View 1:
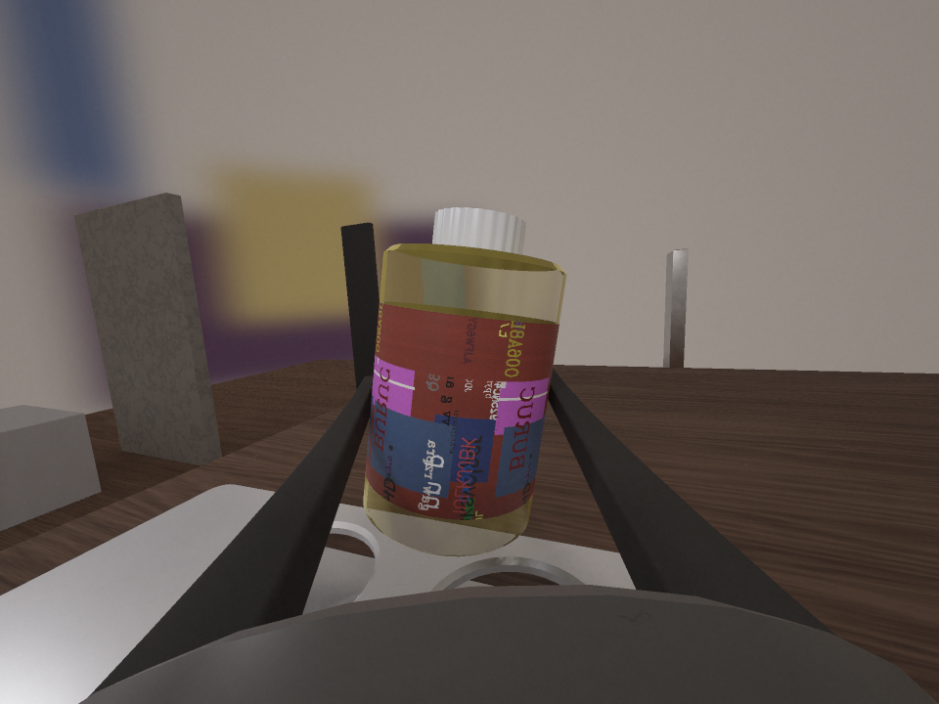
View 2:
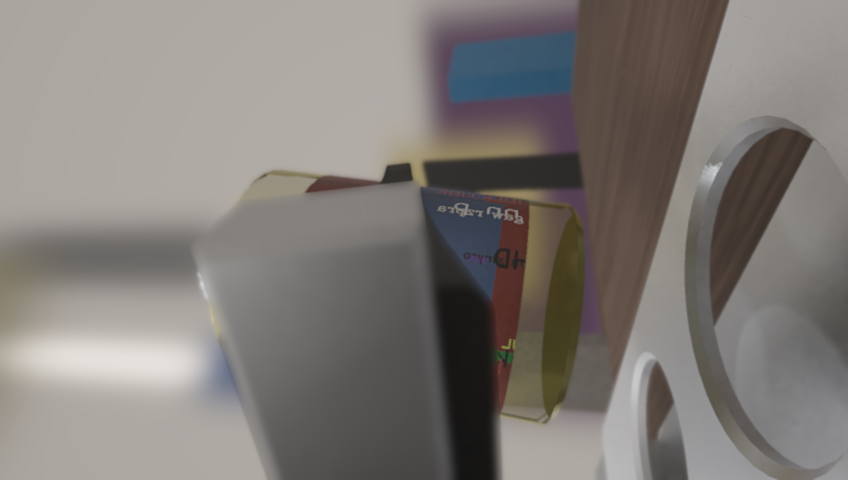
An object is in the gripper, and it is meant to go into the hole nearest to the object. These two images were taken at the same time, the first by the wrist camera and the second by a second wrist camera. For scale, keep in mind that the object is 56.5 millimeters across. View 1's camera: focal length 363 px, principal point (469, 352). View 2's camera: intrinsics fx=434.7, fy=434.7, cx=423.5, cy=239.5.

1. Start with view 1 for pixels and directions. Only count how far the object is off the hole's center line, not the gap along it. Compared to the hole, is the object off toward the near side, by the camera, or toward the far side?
Toward the far side, 19.4 mm.
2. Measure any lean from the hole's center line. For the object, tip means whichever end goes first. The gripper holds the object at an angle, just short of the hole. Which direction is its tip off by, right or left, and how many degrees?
Left, 10 degrees
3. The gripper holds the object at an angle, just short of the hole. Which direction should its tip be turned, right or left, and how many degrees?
Right, 10 degrees
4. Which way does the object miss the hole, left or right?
left
